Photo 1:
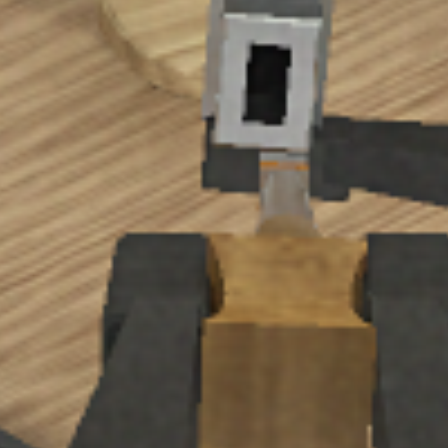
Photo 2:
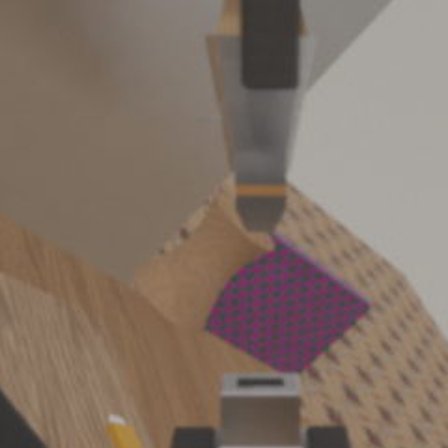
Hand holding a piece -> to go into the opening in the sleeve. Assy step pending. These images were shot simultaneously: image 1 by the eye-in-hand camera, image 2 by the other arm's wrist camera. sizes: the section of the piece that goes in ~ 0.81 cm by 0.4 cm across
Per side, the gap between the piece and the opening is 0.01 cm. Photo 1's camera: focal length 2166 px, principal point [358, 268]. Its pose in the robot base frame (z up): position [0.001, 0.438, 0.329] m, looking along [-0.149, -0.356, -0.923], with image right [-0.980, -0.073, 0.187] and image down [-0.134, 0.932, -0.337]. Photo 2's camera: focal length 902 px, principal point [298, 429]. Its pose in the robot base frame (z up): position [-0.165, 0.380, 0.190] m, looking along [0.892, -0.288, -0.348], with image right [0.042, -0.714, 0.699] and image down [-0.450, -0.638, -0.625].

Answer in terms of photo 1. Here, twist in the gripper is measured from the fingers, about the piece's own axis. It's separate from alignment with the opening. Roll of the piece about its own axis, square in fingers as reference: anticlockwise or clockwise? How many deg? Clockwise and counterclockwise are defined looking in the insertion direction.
2.8° clockwise

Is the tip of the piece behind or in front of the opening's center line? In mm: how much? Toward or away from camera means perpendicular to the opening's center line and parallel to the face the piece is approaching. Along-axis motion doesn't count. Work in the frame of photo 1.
0.0 mm

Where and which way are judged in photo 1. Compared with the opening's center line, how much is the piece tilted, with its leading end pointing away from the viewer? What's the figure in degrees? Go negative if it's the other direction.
0.3

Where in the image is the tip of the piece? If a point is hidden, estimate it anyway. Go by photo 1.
[281, 182]

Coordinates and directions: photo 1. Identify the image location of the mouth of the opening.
[266, 85]

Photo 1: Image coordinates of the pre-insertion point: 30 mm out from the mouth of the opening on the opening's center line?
[265, 194]

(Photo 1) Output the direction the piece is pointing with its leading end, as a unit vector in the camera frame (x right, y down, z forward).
[-0.04, -0.39, 0.92]

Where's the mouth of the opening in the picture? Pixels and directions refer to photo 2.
[260, 382]

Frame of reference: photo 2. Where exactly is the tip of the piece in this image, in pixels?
[260, 230]

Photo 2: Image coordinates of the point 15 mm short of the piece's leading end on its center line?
[260, 134]

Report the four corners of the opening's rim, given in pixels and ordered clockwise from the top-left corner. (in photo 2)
[237, 378], [283, 378], [284, 386], [236, 386]

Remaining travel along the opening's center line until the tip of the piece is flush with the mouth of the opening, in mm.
26.8 mm

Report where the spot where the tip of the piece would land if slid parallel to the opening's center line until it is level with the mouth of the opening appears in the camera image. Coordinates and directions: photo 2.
[260, 385]

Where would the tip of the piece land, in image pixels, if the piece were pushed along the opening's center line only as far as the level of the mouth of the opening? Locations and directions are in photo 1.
[281, 85]
